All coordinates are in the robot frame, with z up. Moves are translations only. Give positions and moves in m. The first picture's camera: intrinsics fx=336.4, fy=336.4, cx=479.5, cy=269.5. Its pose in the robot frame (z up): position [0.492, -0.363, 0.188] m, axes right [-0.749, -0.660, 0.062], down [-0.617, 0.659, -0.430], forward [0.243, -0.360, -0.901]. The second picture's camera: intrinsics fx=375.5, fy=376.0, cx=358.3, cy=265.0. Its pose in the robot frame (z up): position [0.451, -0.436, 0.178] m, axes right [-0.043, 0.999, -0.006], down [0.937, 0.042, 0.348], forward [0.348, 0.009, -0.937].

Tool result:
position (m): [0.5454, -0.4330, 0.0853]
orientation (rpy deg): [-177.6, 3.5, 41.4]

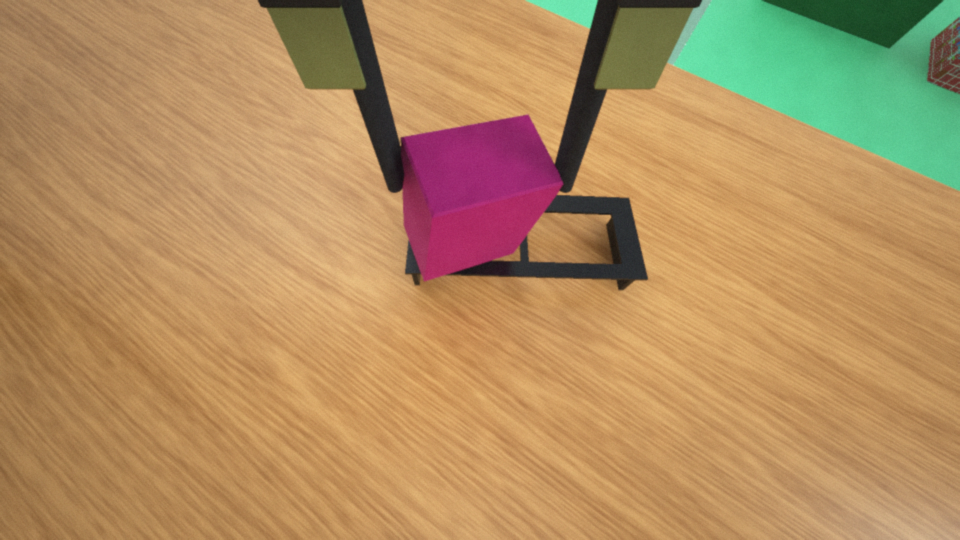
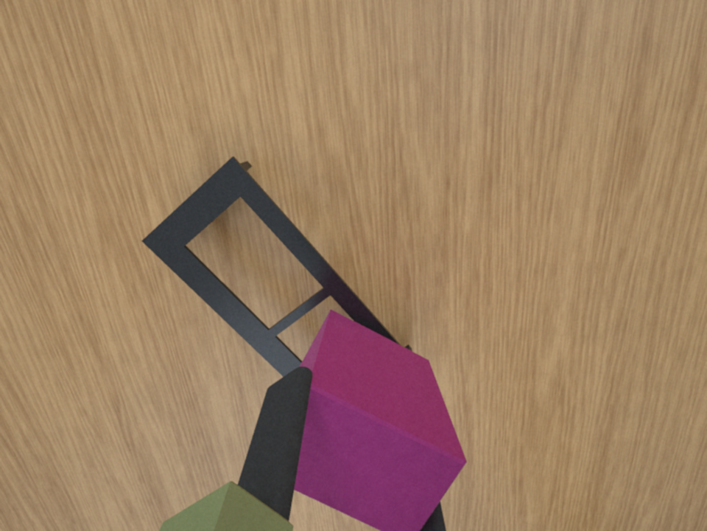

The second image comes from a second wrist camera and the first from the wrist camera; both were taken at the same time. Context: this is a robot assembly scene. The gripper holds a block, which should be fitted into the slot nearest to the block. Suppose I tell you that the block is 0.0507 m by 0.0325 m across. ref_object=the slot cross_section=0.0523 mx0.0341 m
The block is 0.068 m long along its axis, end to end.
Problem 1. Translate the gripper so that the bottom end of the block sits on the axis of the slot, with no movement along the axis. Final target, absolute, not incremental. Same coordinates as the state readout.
[0.5454, -0.4447, 0.0853]
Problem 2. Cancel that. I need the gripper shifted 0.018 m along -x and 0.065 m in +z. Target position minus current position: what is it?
[-0.0180, 0.0000, 0.0650]
